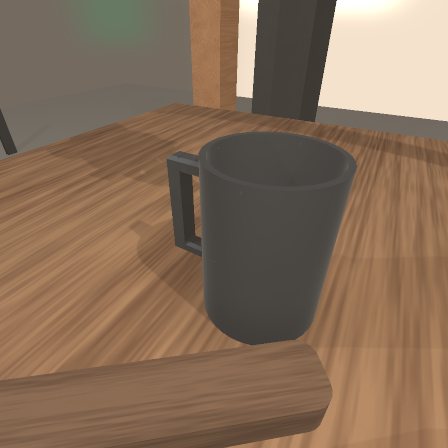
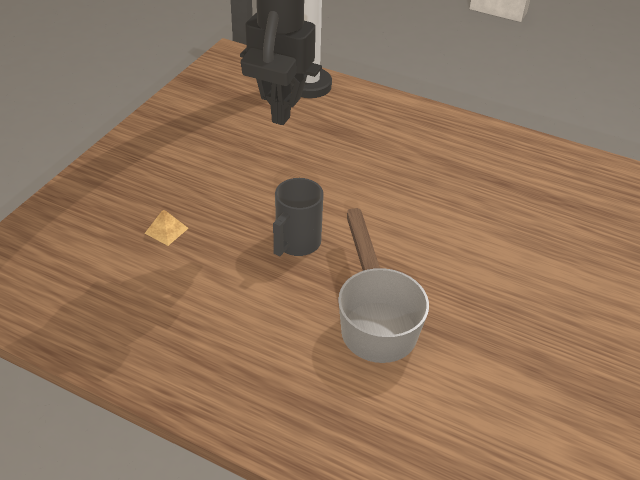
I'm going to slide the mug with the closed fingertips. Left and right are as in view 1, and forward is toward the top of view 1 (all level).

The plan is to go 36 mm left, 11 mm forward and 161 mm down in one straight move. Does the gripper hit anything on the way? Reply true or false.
true
